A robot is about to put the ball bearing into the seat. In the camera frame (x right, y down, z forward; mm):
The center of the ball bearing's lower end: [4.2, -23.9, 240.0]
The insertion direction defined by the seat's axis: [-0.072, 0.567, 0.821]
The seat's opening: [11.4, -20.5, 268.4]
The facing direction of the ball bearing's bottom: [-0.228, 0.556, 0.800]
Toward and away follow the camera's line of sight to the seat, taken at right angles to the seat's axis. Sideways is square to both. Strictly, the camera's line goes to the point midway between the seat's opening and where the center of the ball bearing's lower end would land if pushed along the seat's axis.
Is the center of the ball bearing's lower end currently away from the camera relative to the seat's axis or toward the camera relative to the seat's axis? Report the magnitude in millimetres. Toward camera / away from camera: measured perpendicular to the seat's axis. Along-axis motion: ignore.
toward, 14.5 mm
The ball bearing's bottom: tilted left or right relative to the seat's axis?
left
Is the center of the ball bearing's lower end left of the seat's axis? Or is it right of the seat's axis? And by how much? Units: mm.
left, 7.2 mm
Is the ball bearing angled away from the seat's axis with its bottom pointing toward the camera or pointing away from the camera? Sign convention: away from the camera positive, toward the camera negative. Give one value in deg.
-1
